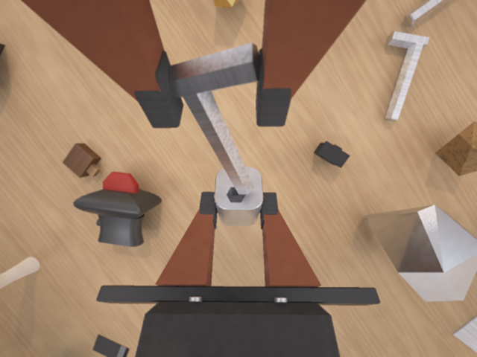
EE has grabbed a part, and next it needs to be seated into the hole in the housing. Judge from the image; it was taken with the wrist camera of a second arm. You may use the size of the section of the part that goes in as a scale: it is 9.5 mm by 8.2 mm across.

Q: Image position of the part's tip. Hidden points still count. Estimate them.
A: (245, 188)
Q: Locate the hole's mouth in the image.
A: (236, 194)
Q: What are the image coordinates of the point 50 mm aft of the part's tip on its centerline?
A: (199, 98)
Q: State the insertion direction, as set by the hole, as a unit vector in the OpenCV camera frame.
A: [0.00, 0.48, 0.88]
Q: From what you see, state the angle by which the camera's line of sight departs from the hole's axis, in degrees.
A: 24°
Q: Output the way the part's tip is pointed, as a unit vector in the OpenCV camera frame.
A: [0.30, 0.58, 0.75]
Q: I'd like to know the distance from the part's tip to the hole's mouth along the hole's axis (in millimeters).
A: 3.3 mm
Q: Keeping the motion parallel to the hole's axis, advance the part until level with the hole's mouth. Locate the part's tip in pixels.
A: (245, 190)
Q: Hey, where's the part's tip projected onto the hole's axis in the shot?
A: (236, 191)
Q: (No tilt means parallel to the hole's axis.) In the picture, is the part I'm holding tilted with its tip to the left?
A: No
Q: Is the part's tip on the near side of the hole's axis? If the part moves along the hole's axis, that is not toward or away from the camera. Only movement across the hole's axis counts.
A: No
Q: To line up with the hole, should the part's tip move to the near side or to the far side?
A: Near side
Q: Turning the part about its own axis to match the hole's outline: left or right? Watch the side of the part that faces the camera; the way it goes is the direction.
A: Right
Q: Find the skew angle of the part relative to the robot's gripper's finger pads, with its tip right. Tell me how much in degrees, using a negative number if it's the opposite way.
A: 16
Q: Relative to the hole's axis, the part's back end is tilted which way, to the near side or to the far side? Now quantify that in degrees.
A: Far side, 8°
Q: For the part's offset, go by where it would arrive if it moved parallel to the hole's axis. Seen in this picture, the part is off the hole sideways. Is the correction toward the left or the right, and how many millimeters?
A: Toward the left, 4.4 mm
